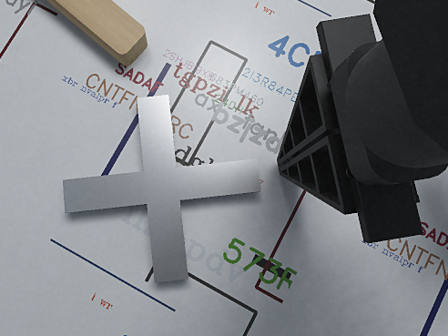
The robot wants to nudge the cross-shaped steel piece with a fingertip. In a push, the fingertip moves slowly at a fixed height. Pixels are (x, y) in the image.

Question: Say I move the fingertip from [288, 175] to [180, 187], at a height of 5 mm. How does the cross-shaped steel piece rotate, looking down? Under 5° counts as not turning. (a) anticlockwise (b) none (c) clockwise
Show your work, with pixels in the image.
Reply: In the image, it goes mostly left.
The center of mass is at [162, 186].
The push's line passes through the center of mass.
Pushing left, through the center of mass, slides it with almost no turn.
Answer: b
